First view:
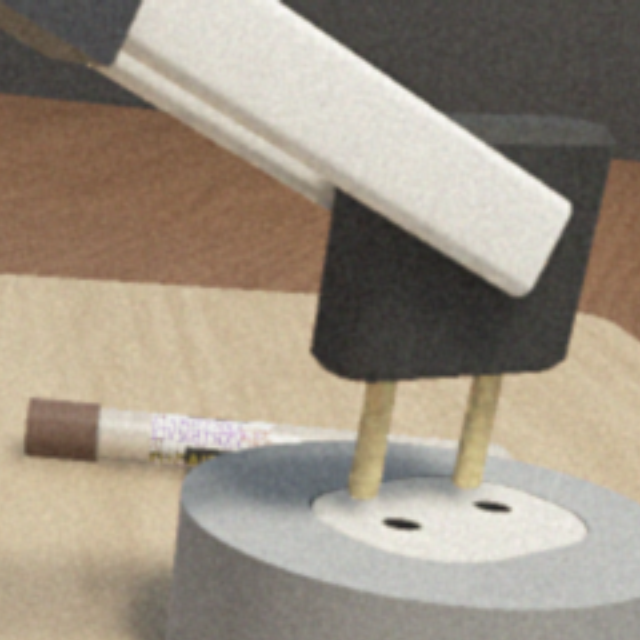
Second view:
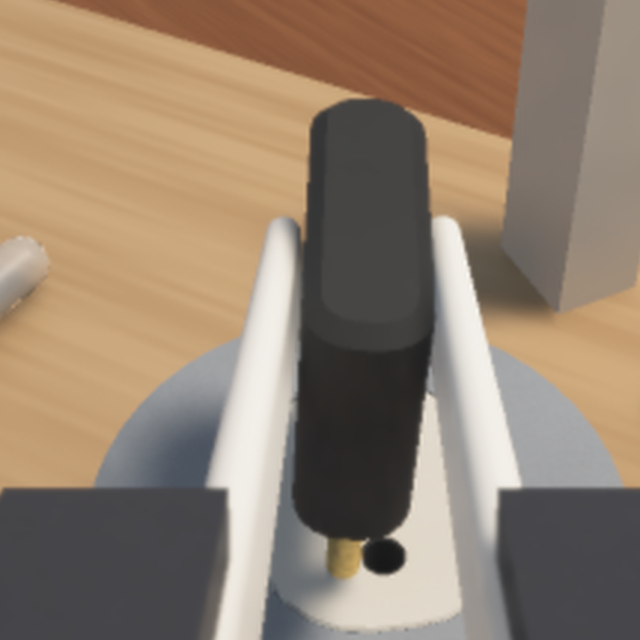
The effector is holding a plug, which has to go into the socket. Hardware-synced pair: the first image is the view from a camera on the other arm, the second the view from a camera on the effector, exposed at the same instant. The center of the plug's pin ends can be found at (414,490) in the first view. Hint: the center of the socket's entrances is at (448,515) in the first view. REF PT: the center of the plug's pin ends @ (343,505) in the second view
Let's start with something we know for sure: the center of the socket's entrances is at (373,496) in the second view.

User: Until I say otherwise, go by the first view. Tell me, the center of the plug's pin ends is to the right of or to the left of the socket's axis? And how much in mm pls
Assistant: 5.4 mm left
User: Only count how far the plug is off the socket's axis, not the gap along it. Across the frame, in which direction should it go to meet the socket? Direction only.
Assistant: right
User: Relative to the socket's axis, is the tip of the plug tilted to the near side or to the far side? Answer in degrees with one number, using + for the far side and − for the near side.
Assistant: 2
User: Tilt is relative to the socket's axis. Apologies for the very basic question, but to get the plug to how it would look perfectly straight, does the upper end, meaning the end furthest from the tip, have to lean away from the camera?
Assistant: Yes
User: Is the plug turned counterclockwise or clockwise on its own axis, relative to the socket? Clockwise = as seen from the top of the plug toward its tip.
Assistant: Clockwise
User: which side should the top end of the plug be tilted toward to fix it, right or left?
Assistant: left
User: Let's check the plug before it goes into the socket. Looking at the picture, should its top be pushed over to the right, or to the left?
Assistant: Left
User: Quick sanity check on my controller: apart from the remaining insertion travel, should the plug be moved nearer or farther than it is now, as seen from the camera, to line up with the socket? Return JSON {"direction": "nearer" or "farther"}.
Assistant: {"direction": "nearer"}
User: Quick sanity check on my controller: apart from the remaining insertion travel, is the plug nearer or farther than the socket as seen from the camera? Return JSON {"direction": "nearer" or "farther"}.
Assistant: {"direction": "farther"}
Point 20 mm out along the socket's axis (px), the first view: (470,382)
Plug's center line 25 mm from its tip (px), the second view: (354,375)
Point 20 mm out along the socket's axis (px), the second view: (377,396)
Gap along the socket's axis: 2.8 mm
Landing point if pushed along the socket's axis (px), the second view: (343,518)
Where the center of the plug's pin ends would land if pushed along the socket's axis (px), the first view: (411,508)
